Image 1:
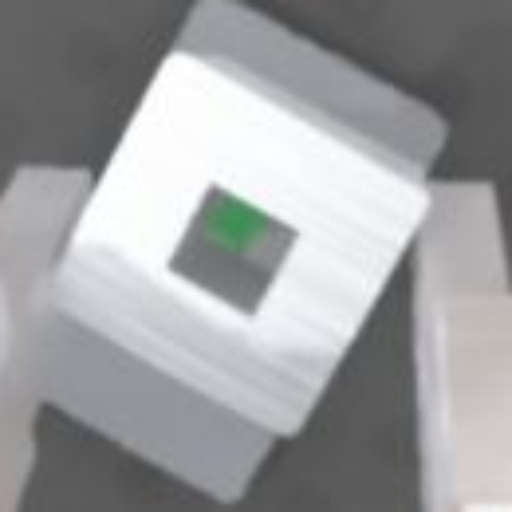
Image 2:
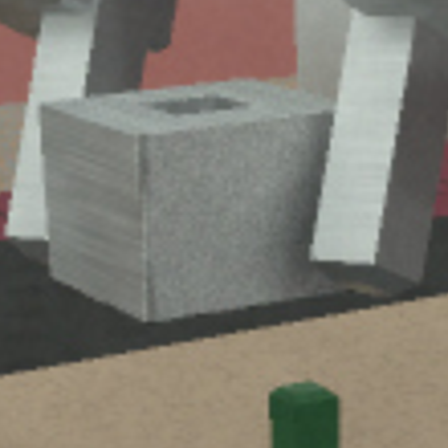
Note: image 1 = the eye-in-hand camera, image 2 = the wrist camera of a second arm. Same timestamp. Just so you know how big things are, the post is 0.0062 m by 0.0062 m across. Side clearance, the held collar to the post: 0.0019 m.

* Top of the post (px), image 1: [205, 252]
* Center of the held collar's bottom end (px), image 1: [261, 218]
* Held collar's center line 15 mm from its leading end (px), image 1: [240, 240]
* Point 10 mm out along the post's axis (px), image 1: [189, 267]
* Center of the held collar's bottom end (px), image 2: [204, 282]
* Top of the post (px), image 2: [303, 387]
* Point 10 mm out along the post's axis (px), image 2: [301, 305]
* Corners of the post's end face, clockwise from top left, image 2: [279, 385], [310, 380], [327, 388], [296, 394]
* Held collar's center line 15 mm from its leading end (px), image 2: [198, 155]
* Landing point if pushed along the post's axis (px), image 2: [209, 391]
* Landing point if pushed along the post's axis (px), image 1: [275, 202]
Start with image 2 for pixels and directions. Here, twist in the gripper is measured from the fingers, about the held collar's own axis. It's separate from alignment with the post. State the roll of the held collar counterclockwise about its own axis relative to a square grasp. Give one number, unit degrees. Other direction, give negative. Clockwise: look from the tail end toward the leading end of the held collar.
-27
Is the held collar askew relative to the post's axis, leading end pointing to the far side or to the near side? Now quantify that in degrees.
0°
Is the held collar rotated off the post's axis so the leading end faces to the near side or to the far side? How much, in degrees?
0°
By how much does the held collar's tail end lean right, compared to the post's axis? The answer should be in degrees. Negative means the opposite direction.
0
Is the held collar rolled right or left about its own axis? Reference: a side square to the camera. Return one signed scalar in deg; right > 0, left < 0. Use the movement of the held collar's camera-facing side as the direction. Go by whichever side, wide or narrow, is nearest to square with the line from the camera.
26
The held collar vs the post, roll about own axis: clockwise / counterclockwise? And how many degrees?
0°
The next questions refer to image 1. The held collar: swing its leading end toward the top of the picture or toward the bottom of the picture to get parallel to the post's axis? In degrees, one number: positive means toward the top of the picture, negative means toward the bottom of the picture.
0
